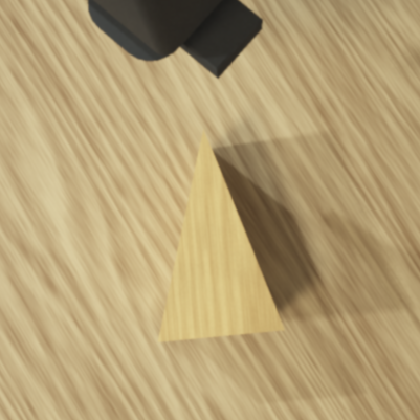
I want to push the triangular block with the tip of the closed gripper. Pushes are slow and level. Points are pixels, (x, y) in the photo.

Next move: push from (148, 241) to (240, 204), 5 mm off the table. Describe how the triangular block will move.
It slides, and turns clockwise by about 45° (seen from above).
